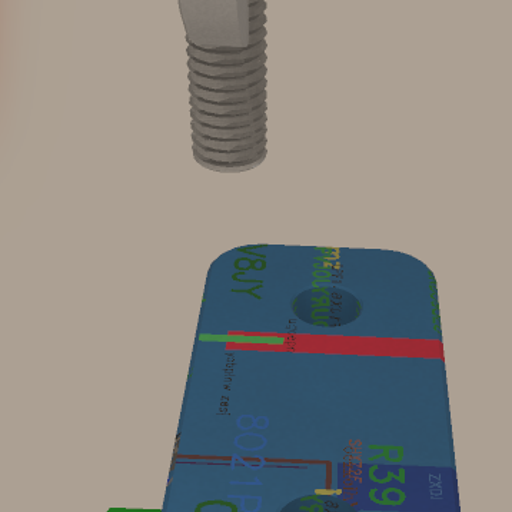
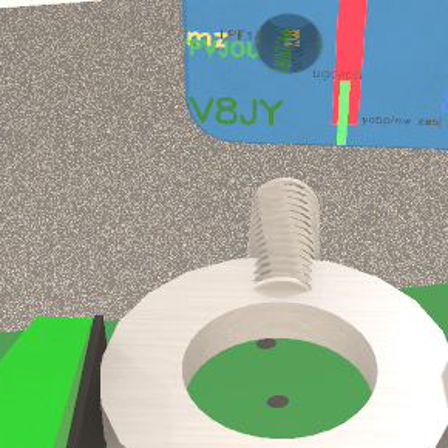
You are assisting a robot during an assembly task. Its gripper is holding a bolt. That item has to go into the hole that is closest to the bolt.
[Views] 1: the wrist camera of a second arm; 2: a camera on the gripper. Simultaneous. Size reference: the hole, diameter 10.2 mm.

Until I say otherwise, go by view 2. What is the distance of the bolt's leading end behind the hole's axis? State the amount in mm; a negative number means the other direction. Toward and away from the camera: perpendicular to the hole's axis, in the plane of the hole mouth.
14

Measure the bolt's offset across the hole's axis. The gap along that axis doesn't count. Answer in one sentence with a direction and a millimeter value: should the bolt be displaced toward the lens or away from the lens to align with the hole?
It should be displaced 14 mm toward the lens.
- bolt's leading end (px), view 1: [229, 155]
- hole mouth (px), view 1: [326, 304]
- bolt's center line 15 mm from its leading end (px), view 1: [226, 42]
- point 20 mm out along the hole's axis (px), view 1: [332, 183]
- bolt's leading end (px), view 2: [285, 203]
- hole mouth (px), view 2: [288, 45]
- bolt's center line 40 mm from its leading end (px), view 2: [279, 403]
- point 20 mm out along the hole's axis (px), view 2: [286, 110]
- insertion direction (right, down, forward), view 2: [-0.01, -0.58, 0.81]
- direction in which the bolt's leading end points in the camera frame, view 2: [-0.01, -0.58, 0.81]
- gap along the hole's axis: 23 mm
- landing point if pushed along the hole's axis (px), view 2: [287, 121]
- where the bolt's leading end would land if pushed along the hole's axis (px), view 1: [234, 301]
